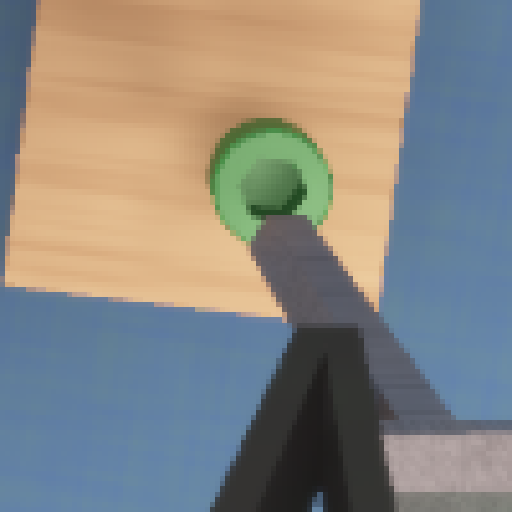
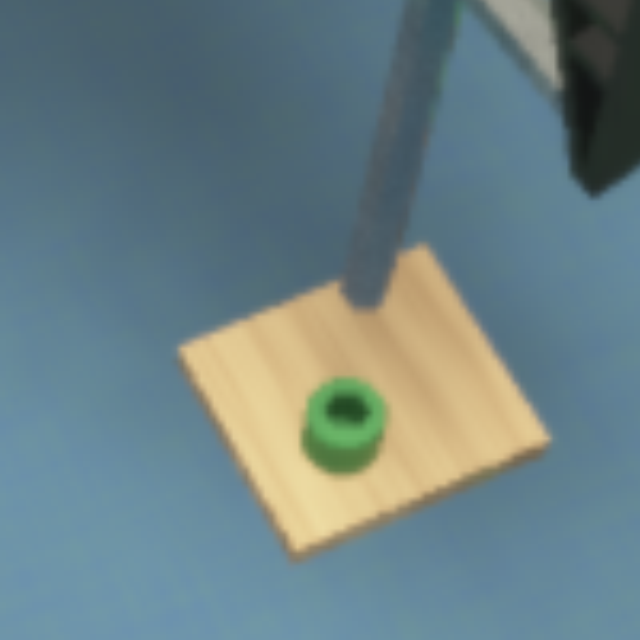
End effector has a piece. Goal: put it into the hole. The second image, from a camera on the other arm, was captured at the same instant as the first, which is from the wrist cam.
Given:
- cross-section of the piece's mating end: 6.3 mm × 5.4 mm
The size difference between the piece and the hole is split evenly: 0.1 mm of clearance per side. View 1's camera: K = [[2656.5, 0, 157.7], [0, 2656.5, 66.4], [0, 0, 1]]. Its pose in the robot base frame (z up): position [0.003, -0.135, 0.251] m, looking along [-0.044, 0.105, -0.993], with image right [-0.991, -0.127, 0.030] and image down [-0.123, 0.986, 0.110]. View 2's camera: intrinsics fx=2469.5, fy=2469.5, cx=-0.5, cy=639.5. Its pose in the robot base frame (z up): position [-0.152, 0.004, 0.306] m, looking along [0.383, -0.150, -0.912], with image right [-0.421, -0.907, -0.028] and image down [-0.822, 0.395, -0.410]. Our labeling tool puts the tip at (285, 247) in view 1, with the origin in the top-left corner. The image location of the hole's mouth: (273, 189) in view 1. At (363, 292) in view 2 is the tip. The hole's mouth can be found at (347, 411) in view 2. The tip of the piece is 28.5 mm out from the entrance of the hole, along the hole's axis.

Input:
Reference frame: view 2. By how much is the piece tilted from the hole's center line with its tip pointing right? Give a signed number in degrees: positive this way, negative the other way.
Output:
-1
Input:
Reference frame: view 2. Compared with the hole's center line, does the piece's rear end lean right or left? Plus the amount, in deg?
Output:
right, 1°
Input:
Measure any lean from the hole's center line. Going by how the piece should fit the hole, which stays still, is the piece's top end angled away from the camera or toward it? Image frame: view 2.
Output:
The top end is angled 2 degrees toward the camera.
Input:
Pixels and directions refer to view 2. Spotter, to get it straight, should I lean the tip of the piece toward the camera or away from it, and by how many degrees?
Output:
Toward the camera, 2°
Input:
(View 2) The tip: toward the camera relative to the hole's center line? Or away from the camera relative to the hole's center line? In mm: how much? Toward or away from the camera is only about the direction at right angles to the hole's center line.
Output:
away, 1 mm
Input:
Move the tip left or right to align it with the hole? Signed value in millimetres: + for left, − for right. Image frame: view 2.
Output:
-1
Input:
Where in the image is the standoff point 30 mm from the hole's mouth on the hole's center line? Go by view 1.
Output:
(300, 248)
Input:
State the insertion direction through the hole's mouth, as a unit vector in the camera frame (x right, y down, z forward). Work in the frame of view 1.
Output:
[-0.03, -0.11, 0.99]
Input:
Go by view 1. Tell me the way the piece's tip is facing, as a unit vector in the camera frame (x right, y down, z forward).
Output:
[-0.07, -0.11, 0.99]
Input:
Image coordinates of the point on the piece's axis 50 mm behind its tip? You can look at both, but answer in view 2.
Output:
(423, 51)
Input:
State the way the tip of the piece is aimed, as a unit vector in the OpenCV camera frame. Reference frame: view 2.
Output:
[0.01, 0.38, 0.93]
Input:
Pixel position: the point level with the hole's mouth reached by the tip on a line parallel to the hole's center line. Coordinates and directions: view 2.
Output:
(341, 405)
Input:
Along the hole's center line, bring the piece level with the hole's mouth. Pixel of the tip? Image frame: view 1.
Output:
(260, 191)
